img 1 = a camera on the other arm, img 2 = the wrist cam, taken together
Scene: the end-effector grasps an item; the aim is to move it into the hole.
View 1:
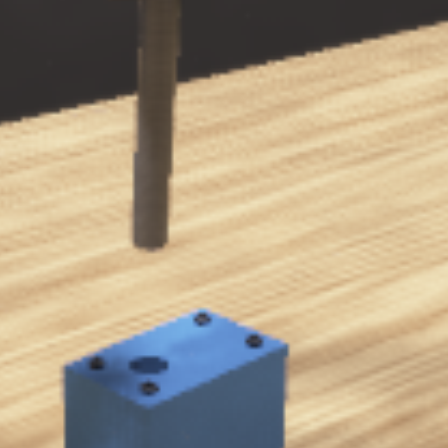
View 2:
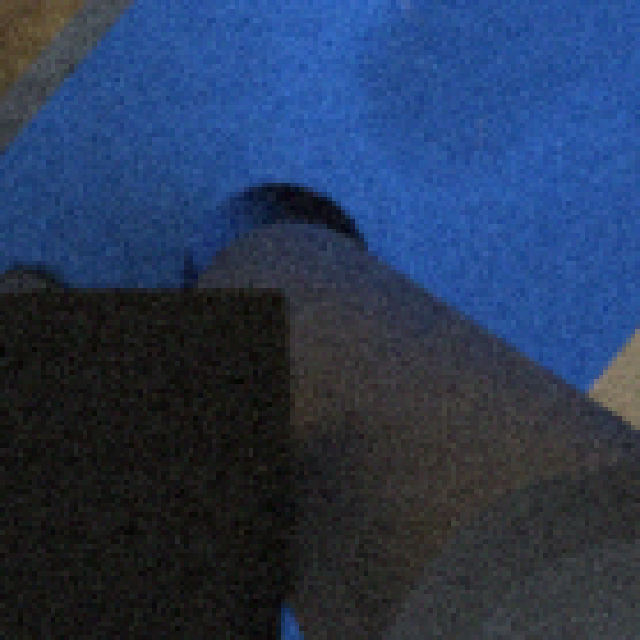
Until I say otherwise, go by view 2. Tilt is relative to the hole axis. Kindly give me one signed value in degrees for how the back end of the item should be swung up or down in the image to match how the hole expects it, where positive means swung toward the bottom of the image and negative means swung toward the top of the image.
+2°
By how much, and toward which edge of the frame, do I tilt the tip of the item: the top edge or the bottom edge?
2° toward the top edge
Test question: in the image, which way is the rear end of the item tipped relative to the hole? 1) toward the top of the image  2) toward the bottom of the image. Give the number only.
1
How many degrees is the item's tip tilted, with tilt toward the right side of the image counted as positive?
-3°
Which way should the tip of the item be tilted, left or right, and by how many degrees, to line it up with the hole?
Right, 3 degrees
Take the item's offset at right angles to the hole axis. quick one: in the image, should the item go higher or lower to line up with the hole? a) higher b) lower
b
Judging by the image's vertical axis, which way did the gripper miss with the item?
Up
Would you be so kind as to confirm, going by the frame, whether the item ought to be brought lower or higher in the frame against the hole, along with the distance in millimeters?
Lower, 1.0 mm
